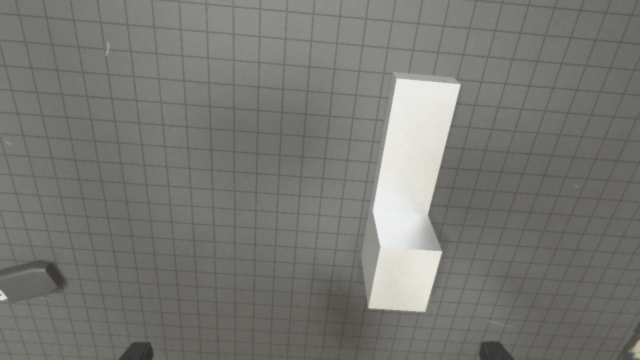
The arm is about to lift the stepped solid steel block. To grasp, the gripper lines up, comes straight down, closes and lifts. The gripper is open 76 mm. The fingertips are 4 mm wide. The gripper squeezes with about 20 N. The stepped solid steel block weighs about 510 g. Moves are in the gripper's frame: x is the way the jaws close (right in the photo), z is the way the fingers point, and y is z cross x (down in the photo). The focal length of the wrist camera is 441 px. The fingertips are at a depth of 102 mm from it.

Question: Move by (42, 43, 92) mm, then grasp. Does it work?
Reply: Yes
